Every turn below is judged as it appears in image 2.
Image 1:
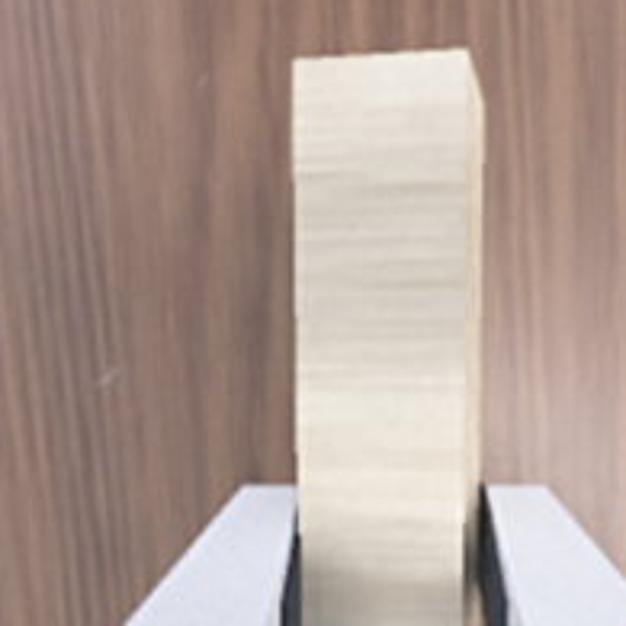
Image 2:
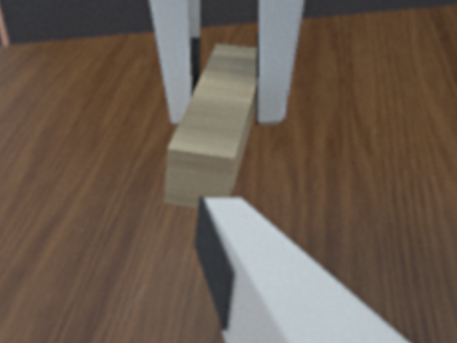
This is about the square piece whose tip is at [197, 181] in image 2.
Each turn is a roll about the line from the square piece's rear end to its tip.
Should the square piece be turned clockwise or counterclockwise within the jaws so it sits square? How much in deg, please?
counterclockwise, 10°
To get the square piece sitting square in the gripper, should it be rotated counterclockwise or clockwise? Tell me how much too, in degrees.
counterclockwise, 10°
